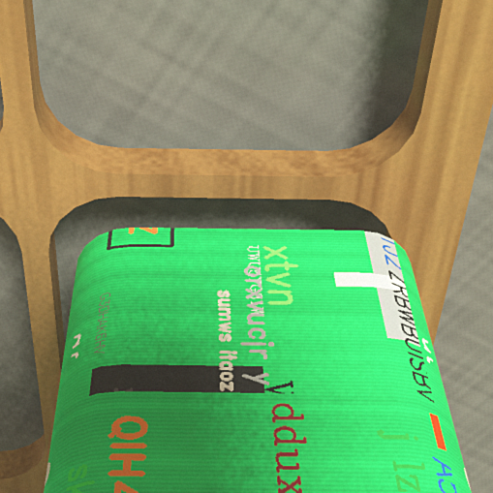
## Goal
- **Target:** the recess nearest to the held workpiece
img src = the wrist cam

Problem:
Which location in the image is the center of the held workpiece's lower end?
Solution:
[236, 383]

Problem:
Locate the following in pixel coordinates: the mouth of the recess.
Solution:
[216, 358]

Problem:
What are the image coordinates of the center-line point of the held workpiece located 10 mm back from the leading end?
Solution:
[238, 437]

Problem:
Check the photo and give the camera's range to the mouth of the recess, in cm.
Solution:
15.6 cm

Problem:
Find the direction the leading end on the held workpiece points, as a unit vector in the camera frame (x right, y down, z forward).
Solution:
[0.00, -0.62, 0.78]

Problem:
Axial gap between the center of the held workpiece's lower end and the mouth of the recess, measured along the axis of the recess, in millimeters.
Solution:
10.9 mm

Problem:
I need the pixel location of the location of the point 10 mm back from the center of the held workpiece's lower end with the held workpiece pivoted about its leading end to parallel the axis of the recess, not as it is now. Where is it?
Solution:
[238, 437]

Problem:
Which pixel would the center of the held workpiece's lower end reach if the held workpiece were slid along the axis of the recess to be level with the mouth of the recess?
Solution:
[234, 330]

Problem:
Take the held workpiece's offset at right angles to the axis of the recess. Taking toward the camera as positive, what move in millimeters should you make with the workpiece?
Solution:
-6.4 mm

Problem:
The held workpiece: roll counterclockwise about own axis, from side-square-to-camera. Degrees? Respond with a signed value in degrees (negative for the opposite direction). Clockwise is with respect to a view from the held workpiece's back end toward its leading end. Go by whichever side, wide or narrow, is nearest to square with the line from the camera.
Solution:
-4

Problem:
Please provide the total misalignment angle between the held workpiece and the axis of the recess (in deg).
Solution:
0°
